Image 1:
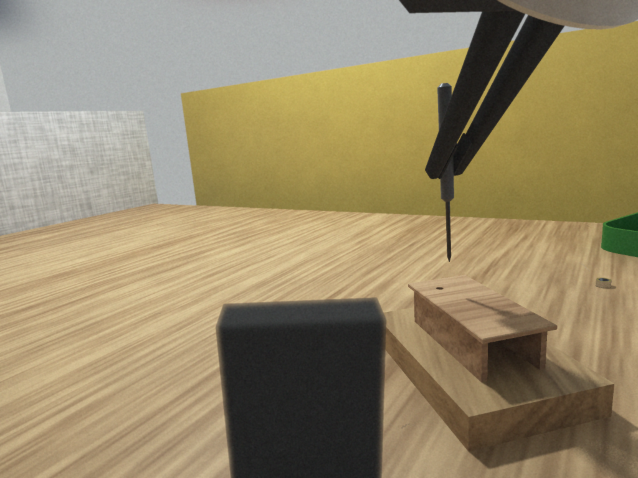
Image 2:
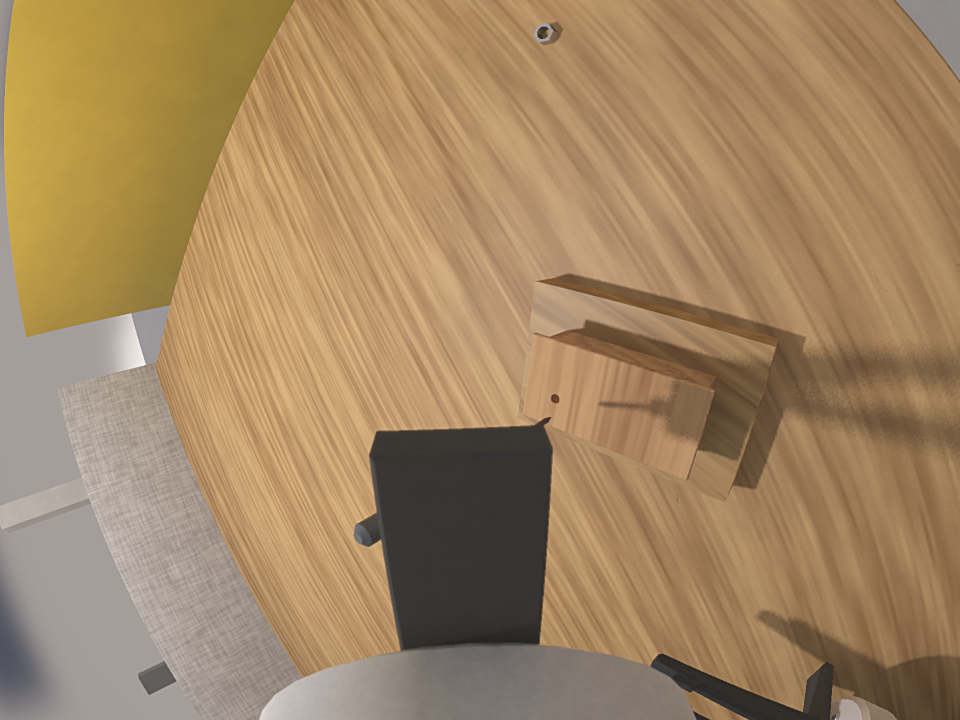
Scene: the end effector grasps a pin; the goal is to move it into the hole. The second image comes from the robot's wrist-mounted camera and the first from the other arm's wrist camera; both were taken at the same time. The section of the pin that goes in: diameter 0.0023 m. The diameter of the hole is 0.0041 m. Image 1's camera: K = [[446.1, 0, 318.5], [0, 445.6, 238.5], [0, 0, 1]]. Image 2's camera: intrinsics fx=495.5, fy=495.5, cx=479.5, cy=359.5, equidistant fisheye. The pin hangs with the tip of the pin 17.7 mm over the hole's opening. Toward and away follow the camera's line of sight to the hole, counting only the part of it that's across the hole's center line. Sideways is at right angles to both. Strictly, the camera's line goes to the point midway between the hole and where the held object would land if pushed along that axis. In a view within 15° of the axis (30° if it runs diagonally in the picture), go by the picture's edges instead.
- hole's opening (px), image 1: [439, 288]
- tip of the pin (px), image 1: [449, 262]
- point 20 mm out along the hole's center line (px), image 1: [439, 254]
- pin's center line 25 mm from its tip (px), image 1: [448, 216]
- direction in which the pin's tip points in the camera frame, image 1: [0.10, 0.96, 0.25]
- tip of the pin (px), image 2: [551, 417]
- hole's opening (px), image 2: [555, 399]
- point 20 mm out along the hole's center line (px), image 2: [528, 414]
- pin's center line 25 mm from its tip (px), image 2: [513, 442]
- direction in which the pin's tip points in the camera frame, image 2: [0.62, -0.25, 0.74]
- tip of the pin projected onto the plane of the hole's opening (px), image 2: [573, 403]
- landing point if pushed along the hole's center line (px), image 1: [449, 292]

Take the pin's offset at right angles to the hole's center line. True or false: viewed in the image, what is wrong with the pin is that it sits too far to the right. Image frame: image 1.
True

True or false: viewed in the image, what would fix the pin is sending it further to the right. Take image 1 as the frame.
False

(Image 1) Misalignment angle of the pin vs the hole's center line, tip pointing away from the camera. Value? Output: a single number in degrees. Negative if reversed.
1

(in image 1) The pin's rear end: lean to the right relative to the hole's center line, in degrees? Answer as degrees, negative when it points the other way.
-1

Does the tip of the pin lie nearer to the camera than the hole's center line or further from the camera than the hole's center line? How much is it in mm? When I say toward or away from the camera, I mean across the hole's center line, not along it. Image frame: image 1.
nearer, 7.0 mm

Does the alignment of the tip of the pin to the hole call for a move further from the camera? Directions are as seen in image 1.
yes

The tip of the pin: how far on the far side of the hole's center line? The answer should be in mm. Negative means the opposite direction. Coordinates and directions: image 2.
-6.8

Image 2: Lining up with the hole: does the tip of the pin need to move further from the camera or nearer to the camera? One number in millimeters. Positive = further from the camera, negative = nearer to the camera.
6.8
